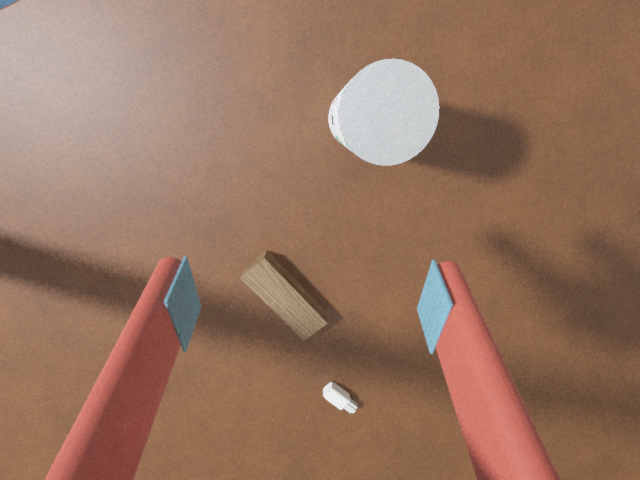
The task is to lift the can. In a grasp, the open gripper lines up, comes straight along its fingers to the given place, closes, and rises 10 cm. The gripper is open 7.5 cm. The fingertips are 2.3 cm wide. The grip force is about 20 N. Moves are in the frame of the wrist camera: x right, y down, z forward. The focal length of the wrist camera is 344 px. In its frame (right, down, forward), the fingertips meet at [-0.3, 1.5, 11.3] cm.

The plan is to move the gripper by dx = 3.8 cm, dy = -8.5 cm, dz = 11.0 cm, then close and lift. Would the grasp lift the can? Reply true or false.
true

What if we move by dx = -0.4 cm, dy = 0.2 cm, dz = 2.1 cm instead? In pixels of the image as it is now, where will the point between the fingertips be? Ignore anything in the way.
[301, 281]

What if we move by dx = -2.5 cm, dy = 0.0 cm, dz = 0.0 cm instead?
[234, 284]
